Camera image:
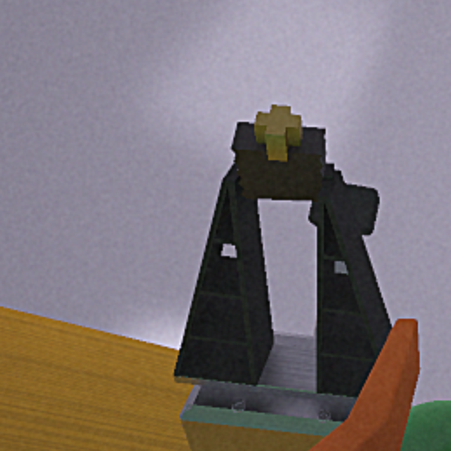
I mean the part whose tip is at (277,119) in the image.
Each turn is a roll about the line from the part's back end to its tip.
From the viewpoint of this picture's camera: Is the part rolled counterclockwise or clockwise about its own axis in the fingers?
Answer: Counterclockwise
